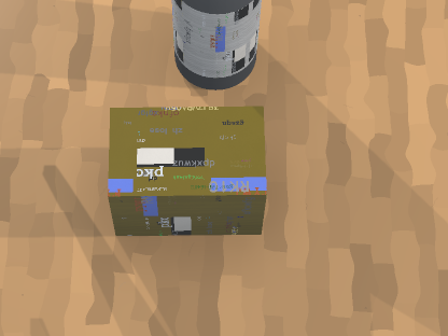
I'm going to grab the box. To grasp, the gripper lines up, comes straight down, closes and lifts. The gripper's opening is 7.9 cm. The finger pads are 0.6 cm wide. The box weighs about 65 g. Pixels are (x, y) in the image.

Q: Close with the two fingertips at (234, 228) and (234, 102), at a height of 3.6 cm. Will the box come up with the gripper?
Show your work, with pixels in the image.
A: Way in: clear.
The fingers overlap it by 2.1 cm from their tips.
Width at the pads: 5.3 cm
Once gripped, the pads press on it head-on.
Weight: about 65 g
Center of mass: (187, 172), 2.7 cm horizontally from the middle of where it's gripped
The pads can hold that.
Answer: Yes
